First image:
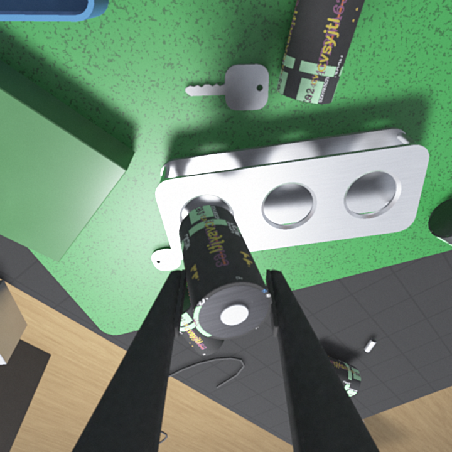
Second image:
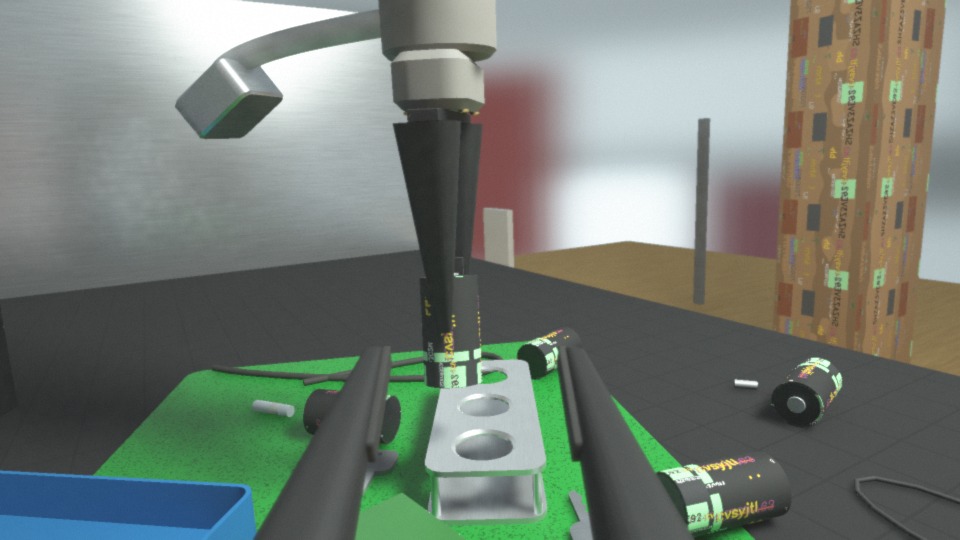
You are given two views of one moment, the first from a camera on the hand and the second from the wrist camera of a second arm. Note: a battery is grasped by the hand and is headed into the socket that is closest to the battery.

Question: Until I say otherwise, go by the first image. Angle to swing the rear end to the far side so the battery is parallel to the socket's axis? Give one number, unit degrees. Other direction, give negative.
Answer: 3
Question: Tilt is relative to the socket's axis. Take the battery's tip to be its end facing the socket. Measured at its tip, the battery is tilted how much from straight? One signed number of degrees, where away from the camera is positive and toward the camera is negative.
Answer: +3°
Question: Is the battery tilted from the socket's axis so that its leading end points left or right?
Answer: Left
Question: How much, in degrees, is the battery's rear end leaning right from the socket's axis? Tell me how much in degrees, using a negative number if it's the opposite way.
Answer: 10
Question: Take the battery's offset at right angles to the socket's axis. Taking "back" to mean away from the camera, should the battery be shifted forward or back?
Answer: back
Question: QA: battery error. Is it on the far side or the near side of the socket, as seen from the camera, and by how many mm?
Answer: Near side, 16.4 mm
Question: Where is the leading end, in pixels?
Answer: (208, 230)
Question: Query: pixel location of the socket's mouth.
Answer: (207, 218)
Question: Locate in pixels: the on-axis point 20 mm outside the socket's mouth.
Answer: (206, 236)
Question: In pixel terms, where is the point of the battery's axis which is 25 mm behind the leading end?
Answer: (216, 258)
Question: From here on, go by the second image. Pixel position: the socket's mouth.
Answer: (483, 444)
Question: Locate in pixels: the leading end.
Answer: (453, 382)
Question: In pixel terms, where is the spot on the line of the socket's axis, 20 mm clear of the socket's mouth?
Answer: (482, 411)
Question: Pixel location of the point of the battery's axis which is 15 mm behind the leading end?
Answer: (452, 356)
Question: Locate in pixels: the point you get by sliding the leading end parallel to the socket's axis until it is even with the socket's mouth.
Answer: (456, 441)
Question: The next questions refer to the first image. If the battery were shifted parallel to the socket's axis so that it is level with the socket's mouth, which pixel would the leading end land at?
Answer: (208, 197)
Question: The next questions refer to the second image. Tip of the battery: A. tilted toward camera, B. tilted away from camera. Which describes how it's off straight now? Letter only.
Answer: A
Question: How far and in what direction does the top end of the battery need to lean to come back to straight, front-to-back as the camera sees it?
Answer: 11° toward the camera
